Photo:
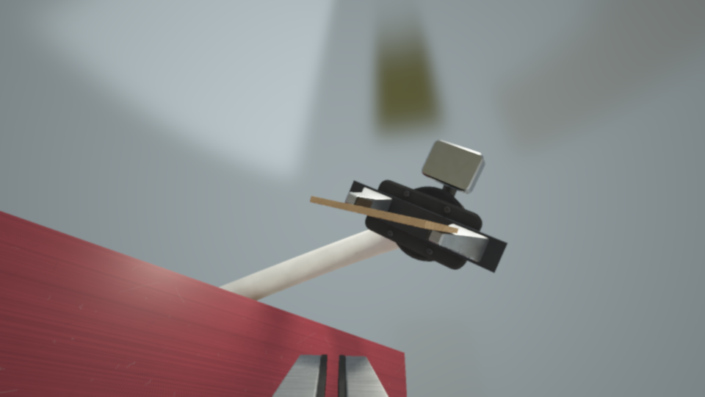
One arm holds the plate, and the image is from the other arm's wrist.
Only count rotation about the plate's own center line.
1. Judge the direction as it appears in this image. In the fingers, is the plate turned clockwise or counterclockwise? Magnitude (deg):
Counterclockwise, 11.0°
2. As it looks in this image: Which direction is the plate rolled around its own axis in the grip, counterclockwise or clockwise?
Counterclockwise
